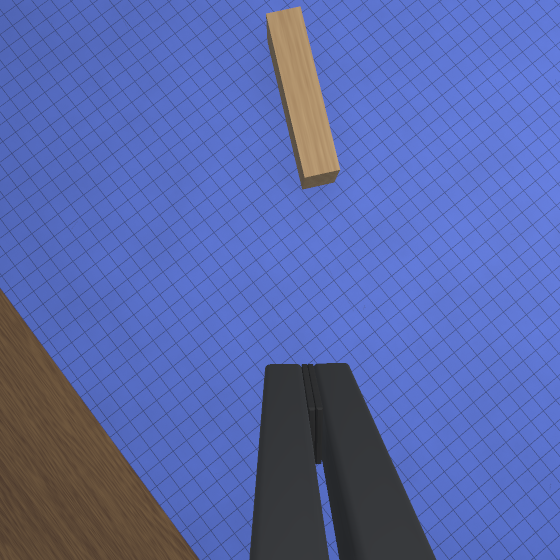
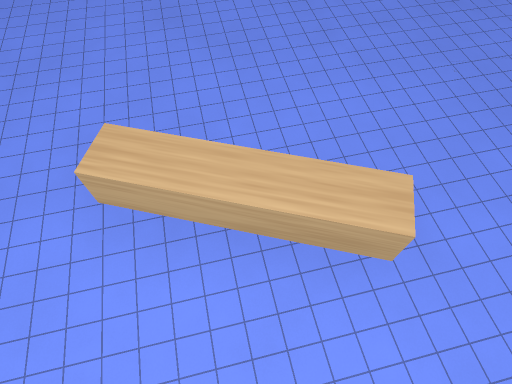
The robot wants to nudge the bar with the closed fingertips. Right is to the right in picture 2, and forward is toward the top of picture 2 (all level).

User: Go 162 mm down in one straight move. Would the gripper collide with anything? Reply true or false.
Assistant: false
